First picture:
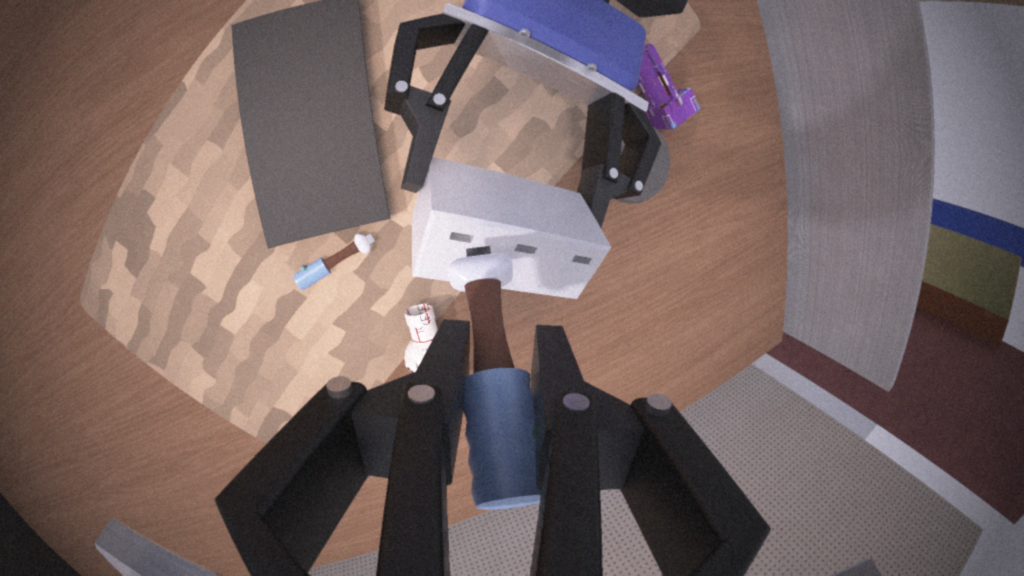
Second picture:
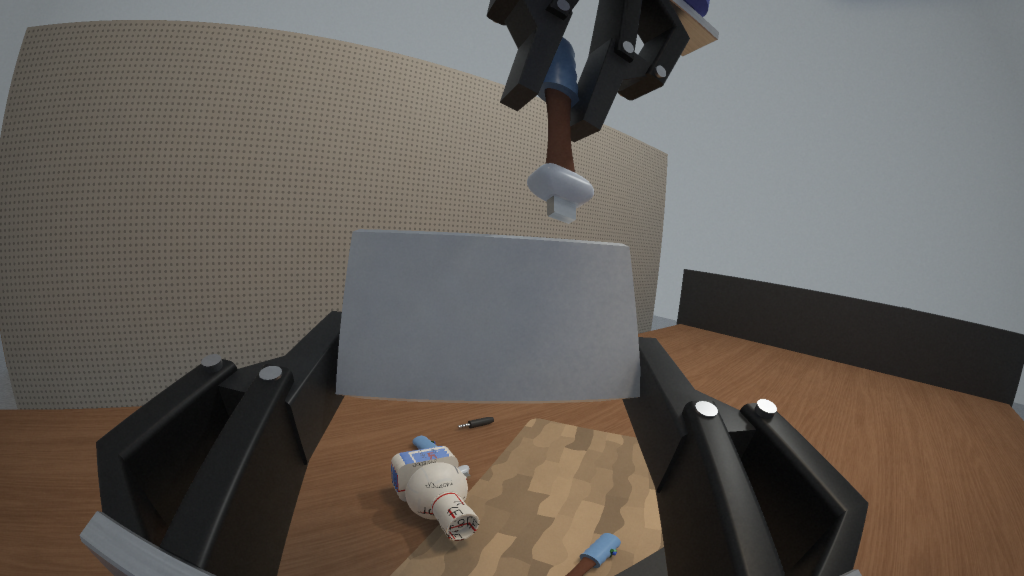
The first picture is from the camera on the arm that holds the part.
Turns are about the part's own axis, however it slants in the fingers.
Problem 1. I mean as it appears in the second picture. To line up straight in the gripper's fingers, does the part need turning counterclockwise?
Yes

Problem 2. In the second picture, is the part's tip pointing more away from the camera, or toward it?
Toward
